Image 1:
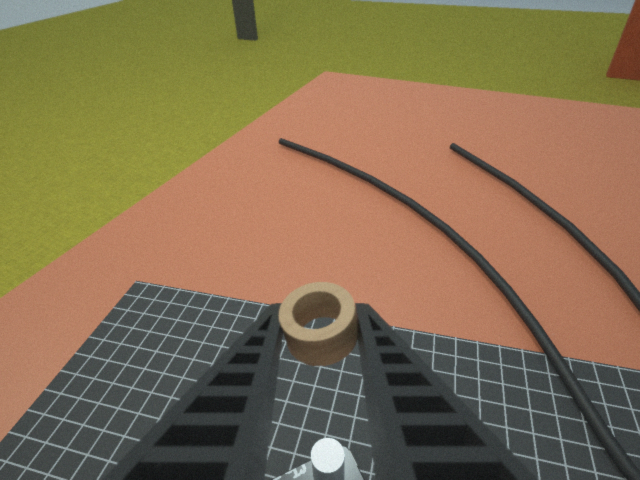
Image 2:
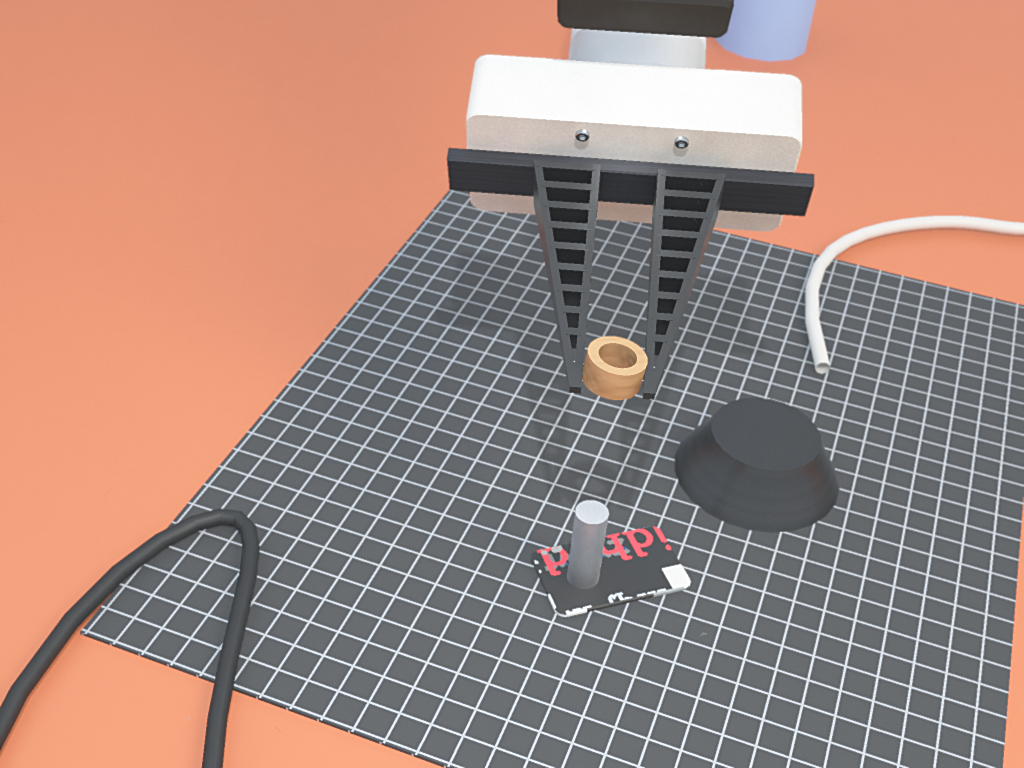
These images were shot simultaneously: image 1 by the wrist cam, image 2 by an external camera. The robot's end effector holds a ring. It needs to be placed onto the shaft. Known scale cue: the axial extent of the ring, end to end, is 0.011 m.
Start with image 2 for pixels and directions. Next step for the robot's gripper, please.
Tilt the ring's top 6° left, pivoting on its leading end. Move the ring 3.8 mm away from the camera. Then push it straight on.
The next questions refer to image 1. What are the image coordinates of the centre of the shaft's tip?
(327, 454)
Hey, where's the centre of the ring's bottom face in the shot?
(322, 335)
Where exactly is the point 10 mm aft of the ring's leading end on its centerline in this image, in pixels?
(316, 311)
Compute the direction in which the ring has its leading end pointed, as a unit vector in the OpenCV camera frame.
[0.14, 0.77, 0.62]
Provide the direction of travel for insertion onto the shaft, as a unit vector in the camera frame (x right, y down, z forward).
[0.04, 0.77, 0.63]
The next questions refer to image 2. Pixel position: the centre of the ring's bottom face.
(610, 380)
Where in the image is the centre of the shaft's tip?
(592, 512)
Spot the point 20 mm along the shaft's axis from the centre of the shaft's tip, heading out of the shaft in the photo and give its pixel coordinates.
(597, 471)
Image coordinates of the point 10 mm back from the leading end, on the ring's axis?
(617, 357)
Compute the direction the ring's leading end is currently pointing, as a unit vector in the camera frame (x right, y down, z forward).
[-0.17, 0.75, 0.64]
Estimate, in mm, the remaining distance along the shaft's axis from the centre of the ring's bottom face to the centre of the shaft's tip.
64.3 mm
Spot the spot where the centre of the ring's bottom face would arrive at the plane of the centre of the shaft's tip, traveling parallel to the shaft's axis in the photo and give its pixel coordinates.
(590, 519)
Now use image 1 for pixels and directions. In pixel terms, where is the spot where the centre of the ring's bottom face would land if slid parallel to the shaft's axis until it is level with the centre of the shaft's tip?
(328, 444)
